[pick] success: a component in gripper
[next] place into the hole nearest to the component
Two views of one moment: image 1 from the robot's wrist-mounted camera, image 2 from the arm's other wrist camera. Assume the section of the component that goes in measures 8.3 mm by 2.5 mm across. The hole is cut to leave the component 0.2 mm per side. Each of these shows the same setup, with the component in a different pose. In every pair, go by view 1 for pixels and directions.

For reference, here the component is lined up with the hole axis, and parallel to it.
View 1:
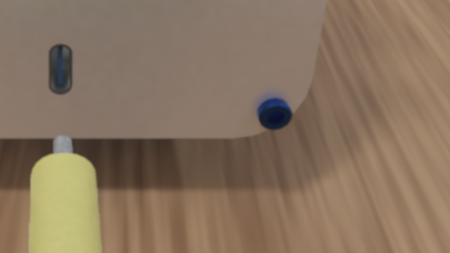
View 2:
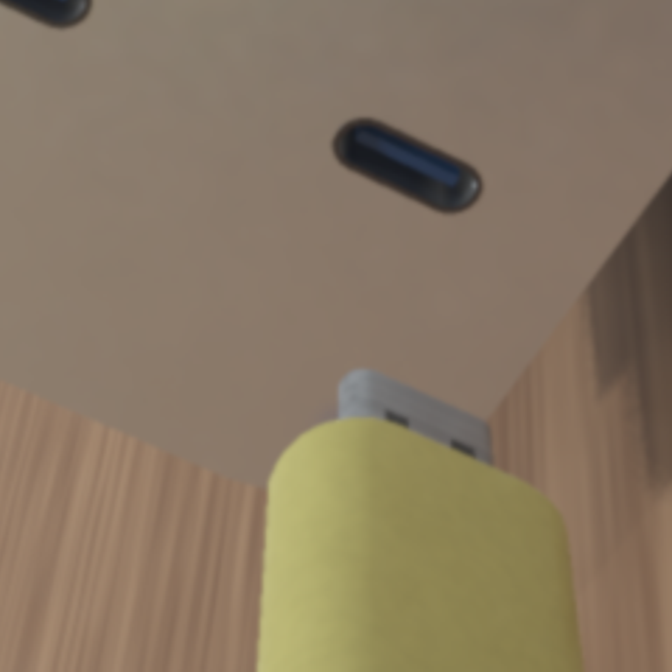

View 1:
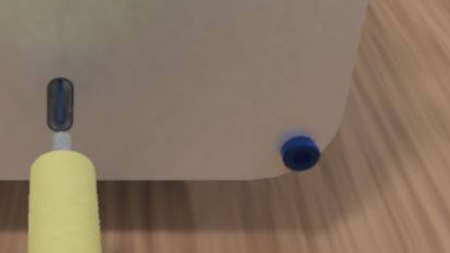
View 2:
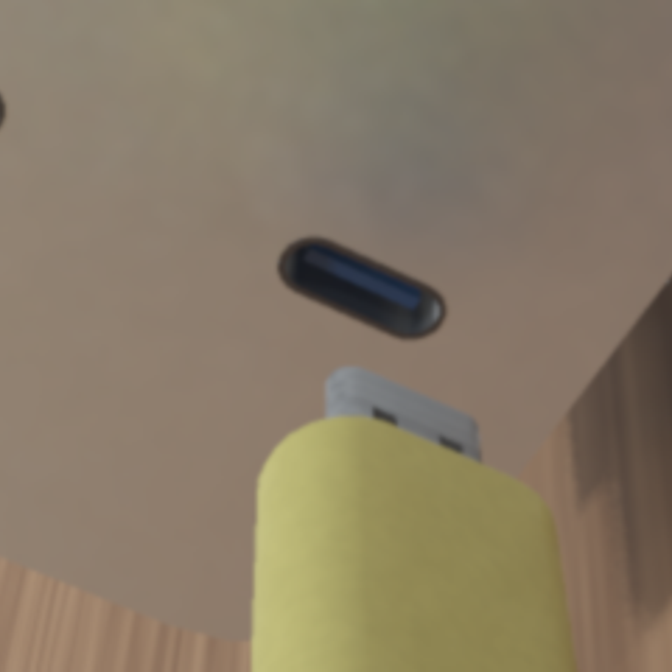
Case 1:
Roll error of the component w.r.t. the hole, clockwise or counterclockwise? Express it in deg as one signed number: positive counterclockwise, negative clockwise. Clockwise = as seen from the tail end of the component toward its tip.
0
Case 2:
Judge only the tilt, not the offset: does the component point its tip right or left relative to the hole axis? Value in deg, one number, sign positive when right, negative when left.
0
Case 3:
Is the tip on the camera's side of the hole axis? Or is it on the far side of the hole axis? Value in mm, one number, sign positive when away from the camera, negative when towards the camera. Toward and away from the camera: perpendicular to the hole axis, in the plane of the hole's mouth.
2.2
